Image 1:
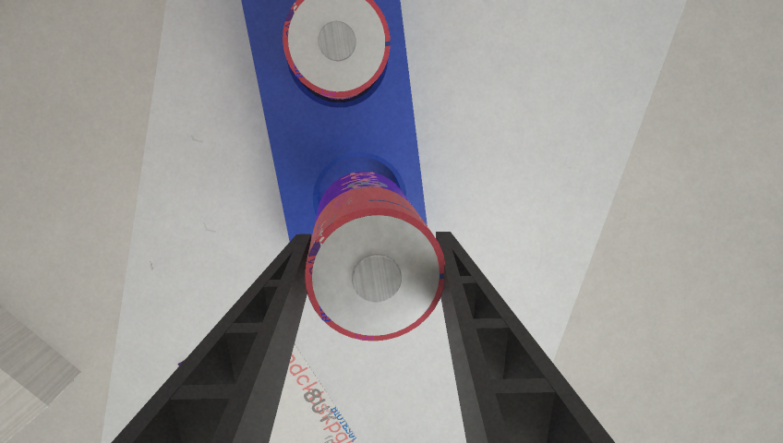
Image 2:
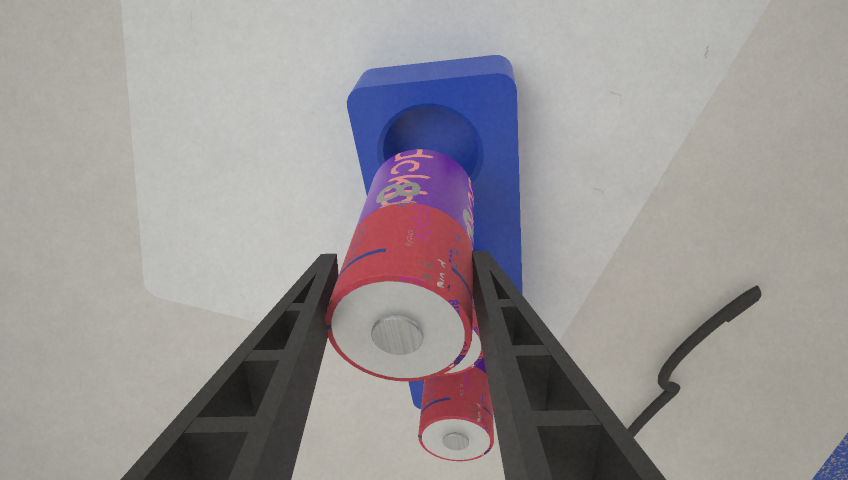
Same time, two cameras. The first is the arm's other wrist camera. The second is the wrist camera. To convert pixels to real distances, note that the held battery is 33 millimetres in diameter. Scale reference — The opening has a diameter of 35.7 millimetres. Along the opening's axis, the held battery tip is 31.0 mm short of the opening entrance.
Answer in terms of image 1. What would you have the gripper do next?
It's lined up and straight, so push it straight in.
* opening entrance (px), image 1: (360, 199)
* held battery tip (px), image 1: (363, 217)
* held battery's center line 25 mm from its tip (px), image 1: (367, 235)
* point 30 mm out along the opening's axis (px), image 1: (363, 215)
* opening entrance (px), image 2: (429, 155)
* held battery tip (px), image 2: (422, 196)
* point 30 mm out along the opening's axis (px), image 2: (422, 195)
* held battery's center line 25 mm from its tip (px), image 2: (414, 240)
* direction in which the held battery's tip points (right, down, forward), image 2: [0.09, -0.57, 0.82]
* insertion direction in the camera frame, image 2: [0.09, -0.57, 0.82]
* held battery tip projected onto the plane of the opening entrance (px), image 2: (429, 154)
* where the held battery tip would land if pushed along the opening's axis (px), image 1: (360, 200)
